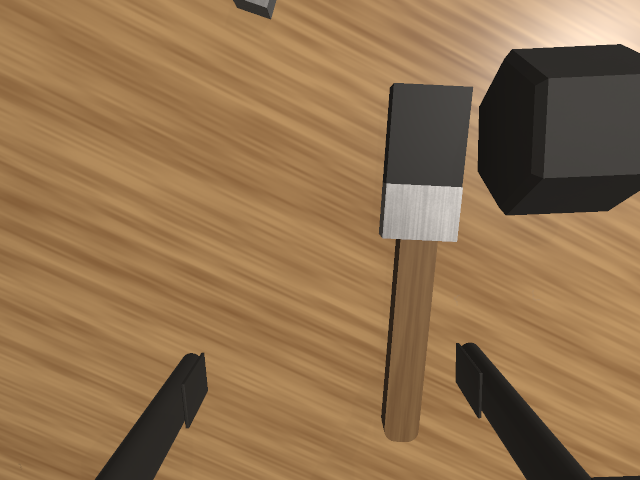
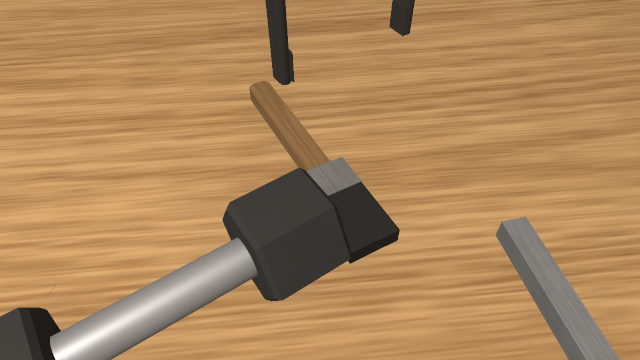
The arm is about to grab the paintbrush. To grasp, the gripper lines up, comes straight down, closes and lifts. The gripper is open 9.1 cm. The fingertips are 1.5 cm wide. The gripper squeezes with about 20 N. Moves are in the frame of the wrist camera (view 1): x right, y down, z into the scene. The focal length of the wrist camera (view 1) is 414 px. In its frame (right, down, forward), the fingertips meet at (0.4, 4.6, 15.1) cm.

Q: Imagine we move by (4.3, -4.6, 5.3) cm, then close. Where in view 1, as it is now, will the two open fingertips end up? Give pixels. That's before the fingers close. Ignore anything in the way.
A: (323, 245) and (508, 237)

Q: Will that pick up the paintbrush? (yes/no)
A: yes
